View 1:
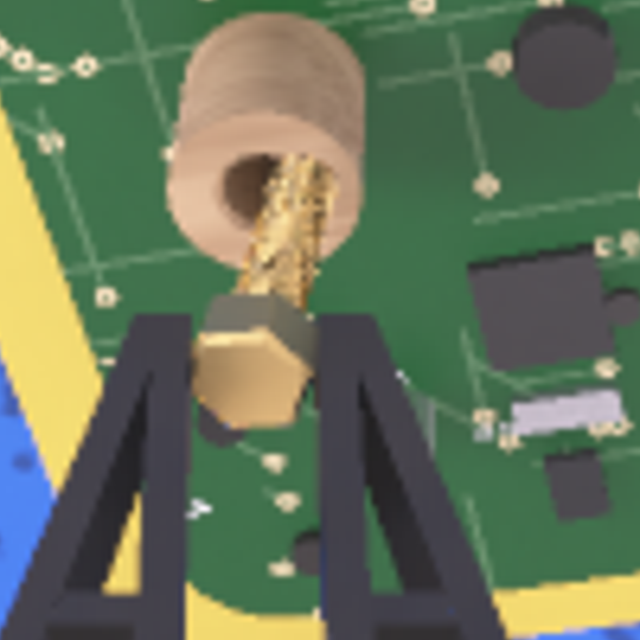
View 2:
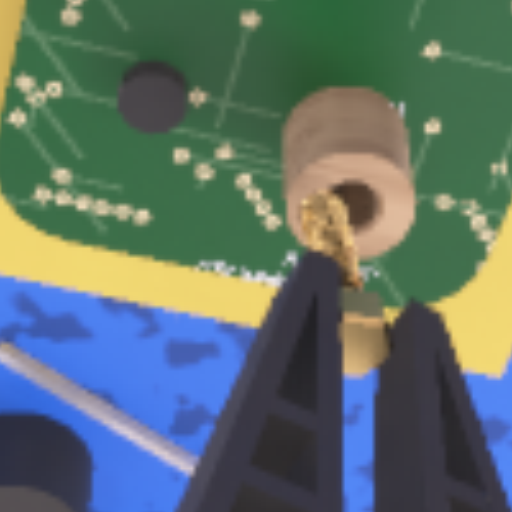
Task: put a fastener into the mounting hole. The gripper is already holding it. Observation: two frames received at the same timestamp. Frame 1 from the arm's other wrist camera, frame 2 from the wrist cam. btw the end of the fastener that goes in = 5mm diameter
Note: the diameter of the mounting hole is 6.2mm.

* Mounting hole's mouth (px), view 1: (264, 194)
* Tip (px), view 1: (303, 182)
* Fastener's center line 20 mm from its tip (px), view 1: (255, 353)
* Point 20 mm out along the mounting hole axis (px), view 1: (246, 367)
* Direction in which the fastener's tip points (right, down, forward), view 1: [0.17, -0.57, 0.81]
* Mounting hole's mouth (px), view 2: (351, 207)
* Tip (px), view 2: (321, 208)
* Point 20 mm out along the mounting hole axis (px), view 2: (361, 318)
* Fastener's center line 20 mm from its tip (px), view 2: (348, 328)
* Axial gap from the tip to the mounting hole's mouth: 0.4 mm
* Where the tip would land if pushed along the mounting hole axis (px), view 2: (321, 206)
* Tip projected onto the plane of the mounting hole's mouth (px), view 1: (304, 178)
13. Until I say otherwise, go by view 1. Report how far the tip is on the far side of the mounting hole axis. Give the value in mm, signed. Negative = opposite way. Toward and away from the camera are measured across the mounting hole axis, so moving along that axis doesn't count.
-1.7
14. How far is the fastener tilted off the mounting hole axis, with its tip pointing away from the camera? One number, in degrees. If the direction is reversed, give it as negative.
-1
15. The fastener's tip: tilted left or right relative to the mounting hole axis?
Right
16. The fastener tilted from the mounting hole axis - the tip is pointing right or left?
Right
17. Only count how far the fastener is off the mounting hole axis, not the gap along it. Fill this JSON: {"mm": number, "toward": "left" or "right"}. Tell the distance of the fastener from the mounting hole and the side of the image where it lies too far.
{"mm": 2.8, "toward": "right"}
